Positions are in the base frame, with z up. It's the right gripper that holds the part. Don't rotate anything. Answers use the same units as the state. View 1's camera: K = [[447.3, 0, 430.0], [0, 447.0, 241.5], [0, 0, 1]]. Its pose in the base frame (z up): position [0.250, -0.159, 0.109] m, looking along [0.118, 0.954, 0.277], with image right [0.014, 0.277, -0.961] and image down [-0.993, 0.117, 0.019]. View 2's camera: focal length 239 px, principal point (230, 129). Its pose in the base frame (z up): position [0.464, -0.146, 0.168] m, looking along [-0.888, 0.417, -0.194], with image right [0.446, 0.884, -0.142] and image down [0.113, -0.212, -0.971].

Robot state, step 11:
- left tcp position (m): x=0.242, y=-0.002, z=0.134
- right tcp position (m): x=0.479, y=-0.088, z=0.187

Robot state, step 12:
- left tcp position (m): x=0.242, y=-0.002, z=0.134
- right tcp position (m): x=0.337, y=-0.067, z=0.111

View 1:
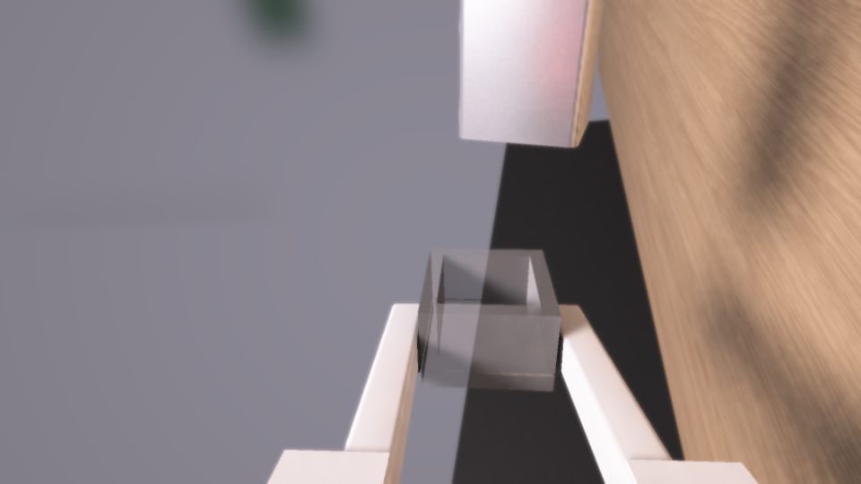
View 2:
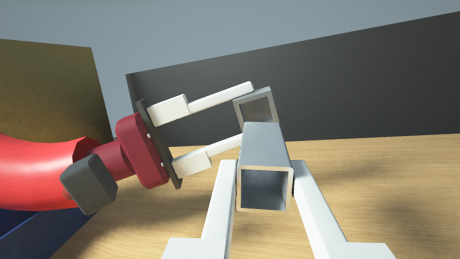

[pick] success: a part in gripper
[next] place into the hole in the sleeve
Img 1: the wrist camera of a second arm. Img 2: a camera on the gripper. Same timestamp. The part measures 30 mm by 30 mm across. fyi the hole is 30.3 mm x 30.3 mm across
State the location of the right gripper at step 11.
x=0.479, y=-0.088, z=0.187
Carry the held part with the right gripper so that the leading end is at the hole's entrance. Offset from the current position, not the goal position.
x=-0.040, y=0.023, z=0.015
